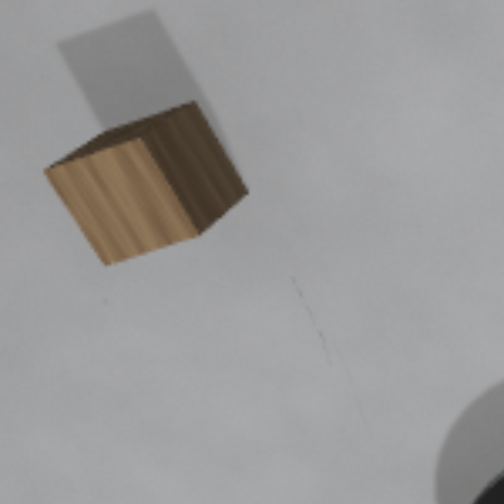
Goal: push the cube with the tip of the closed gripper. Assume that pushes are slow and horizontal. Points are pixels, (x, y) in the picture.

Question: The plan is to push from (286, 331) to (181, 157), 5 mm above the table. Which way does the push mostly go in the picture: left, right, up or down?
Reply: up

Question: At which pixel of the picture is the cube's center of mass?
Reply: (150, 182)

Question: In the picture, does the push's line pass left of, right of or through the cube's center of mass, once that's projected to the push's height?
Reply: Right of it

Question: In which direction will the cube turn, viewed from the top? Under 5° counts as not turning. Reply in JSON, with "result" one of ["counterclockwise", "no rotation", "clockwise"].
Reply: {"result": "counterclockwise"}
